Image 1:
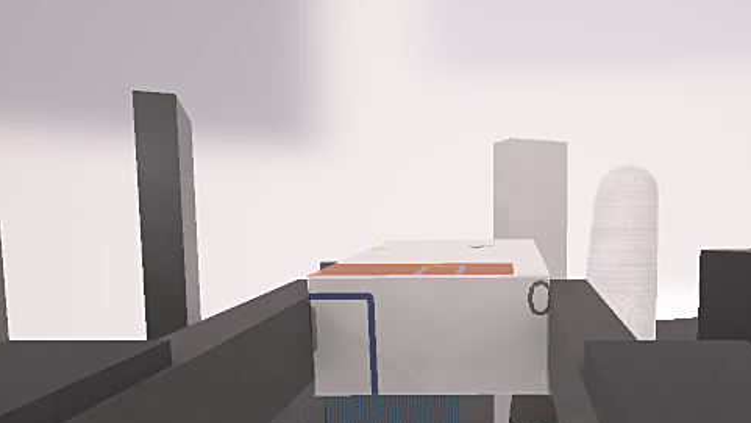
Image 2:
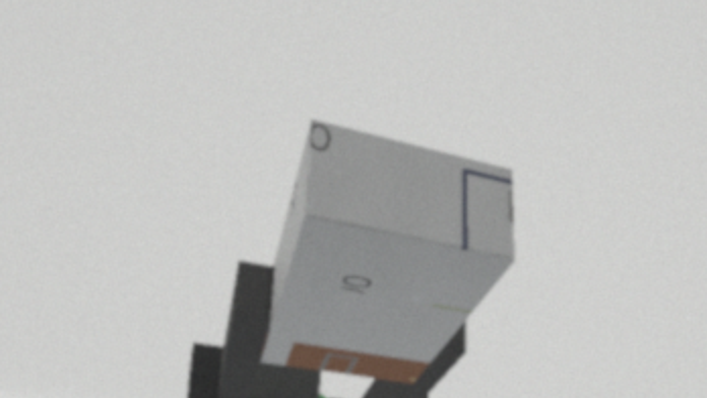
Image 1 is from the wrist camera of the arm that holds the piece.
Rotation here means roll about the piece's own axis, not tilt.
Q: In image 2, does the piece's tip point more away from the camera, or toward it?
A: toward

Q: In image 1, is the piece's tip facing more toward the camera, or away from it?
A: away

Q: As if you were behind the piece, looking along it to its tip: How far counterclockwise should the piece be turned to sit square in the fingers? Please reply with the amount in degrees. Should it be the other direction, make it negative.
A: -0.4
